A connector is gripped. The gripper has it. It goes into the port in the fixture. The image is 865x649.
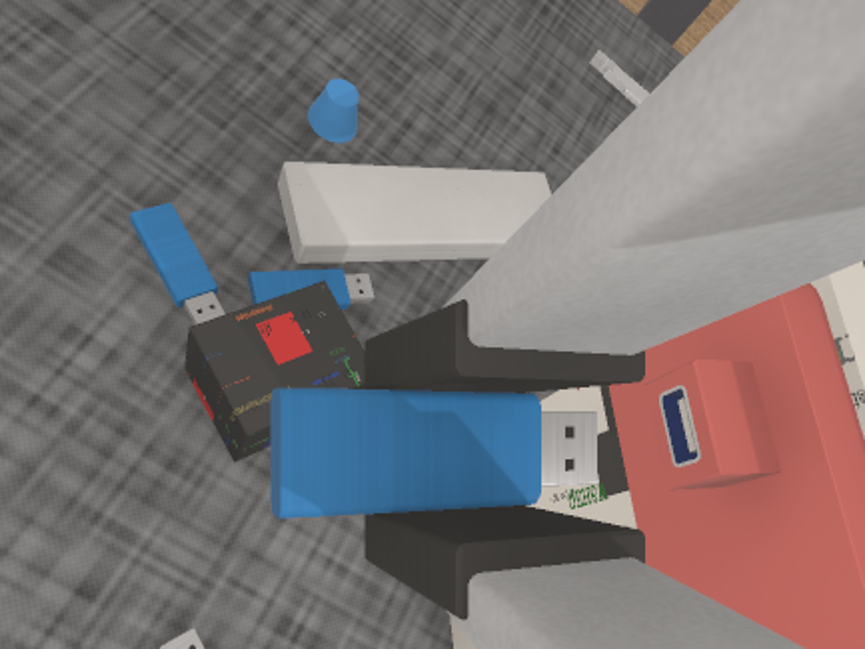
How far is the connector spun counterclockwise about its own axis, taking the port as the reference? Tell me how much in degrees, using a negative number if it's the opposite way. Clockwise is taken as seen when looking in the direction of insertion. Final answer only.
-16
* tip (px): [589, 447]
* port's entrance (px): [679, 426]
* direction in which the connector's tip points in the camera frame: [0.92, 0.00, 0.39]
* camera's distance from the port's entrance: 12.1 cm
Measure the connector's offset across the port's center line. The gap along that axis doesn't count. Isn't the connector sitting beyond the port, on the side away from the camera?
Yes
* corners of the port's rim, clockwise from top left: [661, 397], [682, 387], [698, 457], [676, 464]
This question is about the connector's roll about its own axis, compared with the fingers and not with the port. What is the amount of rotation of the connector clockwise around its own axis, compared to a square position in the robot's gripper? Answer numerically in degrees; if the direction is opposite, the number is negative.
0
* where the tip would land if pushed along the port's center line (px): [672, 446]
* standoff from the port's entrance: 18.3 mm
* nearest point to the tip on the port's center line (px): [595, 426]
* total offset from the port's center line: 3.9 mm
